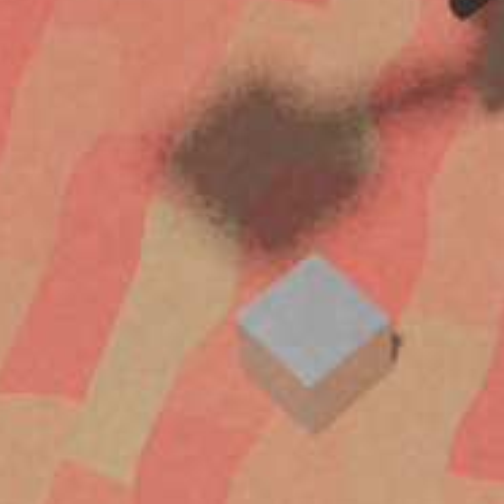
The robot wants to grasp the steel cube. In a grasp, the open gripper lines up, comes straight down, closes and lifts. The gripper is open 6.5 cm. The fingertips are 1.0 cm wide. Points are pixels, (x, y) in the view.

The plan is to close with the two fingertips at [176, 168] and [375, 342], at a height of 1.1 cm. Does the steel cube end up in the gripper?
No
